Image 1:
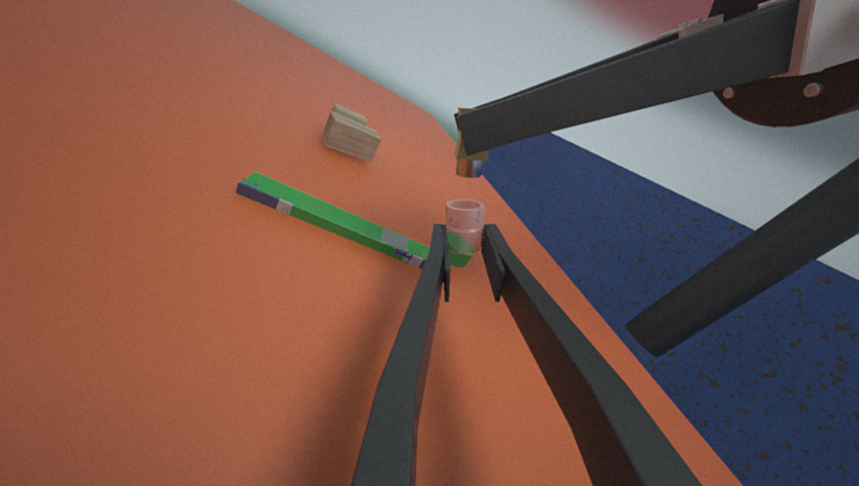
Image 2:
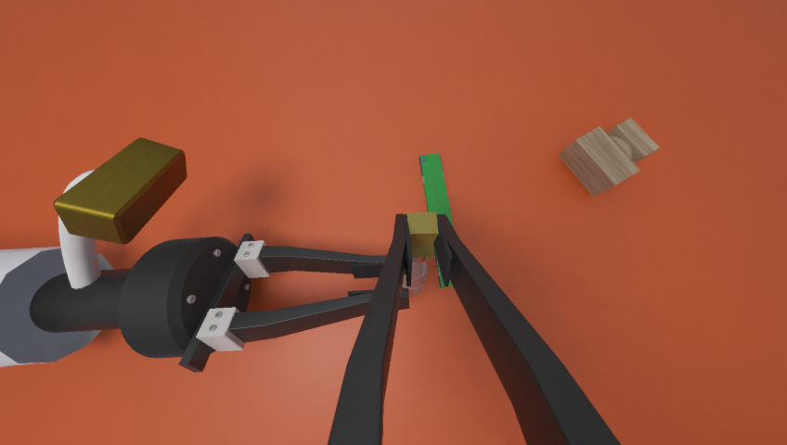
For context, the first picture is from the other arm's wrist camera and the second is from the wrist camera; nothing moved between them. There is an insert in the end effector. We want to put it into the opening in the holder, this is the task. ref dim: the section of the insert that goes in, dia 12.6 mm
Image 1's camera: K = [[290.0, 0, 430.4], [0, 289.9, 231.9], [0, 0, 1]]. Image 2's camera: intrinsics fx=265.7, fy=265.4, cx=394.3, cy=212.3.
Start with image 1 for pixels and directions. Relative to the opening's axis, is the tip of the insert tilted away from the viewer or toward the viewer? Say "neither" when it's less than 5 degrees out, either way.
neither

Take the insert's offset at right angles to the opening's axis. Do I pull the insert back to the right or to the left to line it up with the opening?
left

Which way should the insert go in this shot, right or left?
It should go left.

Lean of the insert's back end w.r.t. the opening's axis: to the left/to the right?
Right
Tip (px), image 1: (468, 175)
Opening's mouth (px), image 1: (465, 204)
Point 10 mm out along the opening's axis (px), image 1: (466, 184)
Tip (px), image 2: (418, 254)
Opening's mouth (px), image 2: (412, 266)
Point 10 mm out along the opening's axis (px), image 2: (413, 257)
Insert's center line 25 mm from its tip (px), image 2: (421, 228)
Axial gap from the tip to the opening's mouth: 14.2 mm
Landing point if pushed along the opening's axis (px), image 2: (415, 268)
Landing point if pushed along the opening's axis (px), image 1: (466, 203)
